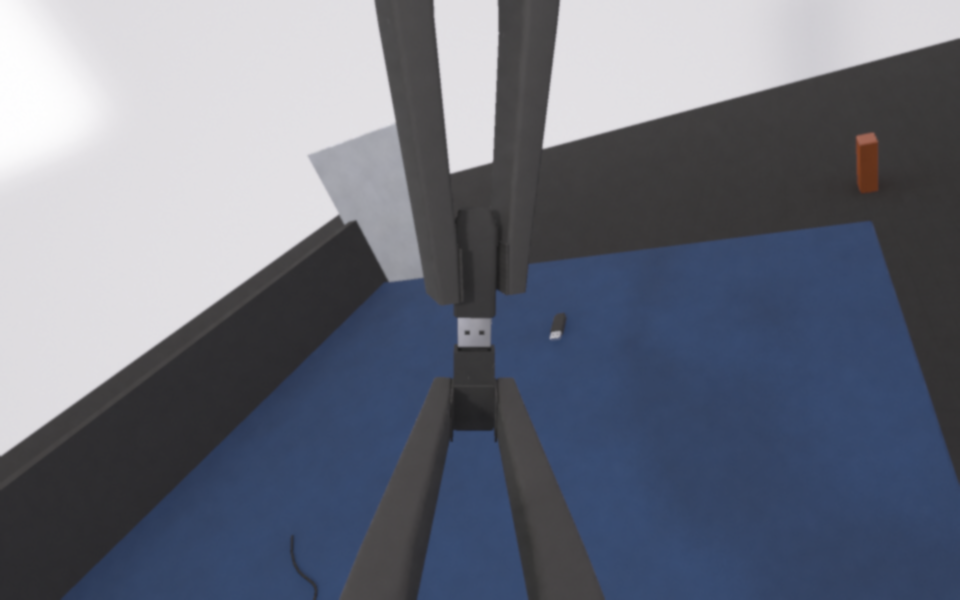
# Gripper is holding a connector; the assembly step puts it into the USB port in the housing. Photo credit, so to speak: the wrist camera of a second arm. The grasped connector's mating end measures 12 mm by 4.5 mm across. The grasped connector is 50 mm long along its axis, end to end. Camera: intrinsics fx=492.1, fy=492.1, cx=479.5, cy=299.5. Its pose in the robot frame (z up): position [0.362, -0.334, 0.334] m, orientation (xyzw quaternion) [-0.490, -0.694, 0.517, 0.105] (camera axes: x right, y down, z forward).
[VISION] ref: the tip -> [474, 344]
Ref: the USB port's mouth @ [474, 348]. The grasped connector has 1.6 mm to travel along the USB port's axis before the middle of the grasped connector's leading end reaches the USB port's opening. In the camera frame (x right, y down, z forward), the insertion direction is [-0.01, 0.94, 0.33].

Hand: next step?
It's lined up and straight, so slide it straight in.

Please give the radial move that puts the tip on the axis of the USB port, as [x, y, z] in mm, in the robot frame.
[-0.1, -0.1, 0.0]

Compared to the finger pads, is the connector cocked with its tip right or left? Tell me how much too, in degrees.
Left, 1°

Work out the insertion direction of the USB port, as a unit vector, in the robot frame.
[0.33, -0.22, -0.92]

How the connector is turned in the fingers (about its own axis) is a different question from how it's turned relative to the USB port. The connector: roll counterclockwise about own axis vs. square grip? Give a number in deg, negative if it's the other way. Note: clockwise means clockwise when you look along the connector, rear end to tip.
-23

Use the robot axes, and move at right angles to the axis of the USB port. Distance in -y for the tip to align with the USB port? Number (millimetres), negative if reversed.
0
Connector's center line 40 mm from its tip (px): [475, 237]
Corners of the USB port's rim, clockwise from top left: [457, 345], [491, 345], [491, 351], [457, 351]
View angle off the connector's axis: 66°
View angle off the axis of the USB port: 65°
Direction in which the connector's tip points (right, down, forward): [-0.01, 0.94, 0.33]
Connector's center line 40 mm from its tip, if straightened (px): [475, 237]
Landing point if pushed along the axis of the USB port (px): [474, 348]
